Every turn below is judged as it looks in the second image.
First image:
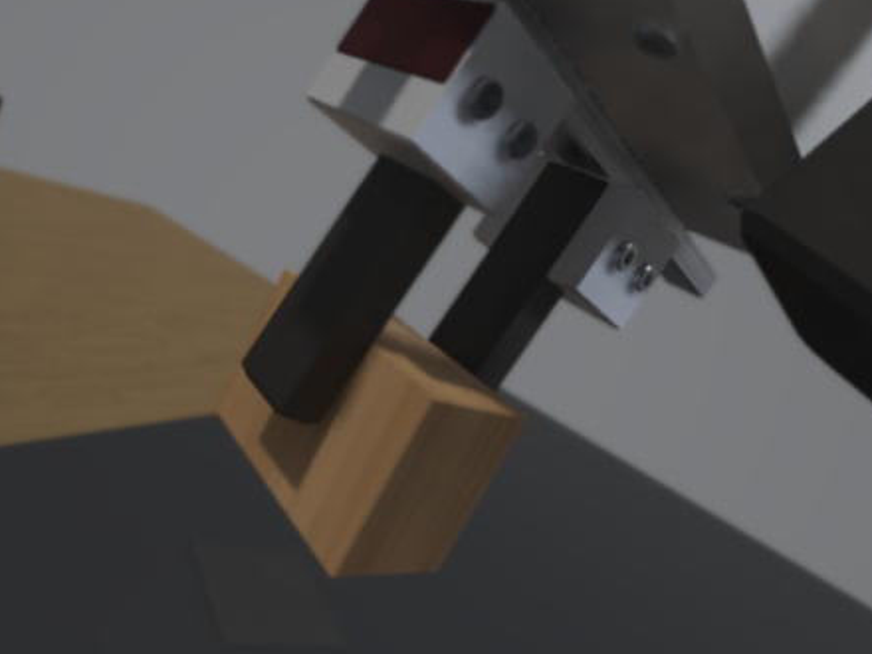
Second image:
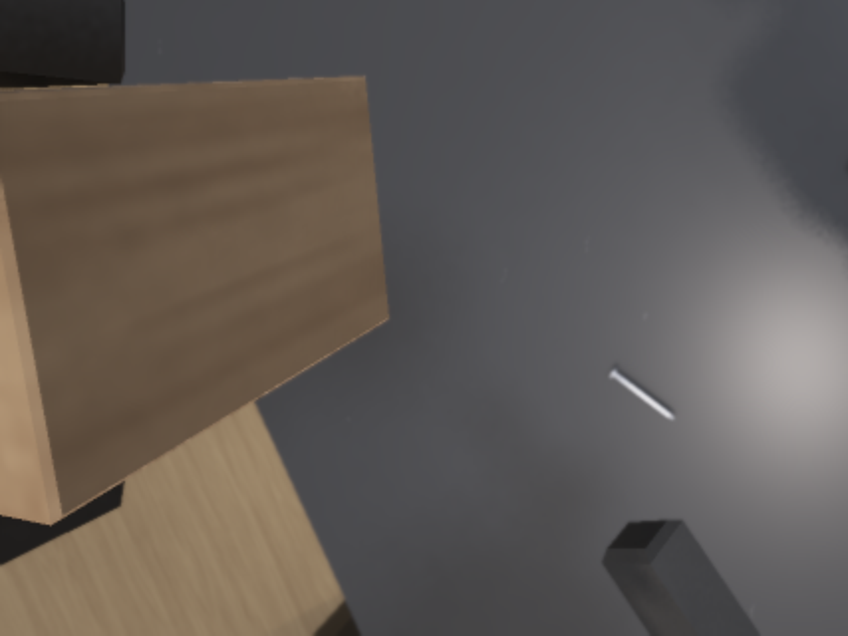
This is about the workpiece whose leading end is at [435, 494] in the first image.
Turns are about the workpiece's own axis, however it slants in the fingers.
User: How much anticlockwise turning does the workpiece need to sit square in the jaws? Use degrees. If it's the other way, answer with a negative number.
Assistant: -9

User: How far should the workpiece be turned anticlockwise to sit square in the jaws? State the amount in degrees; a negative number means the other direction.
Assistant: -9

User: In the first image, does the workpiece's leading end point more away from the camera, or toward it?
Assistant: Toward
